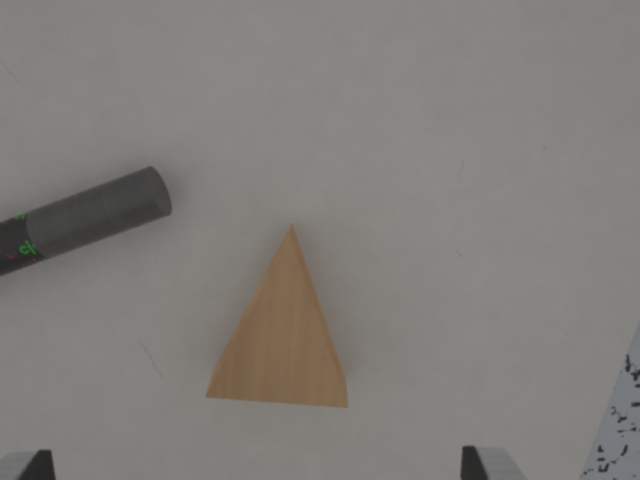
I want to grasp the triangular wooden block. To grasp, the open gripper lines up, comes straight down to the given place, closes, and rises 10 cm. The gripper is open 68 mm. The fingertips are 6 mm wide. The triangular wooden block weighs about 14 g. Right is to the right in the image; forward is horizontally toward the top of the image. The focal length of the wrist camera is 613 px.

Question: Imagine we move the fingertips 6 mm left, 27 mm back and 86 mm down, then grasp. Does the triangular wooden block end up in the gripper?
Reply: No.
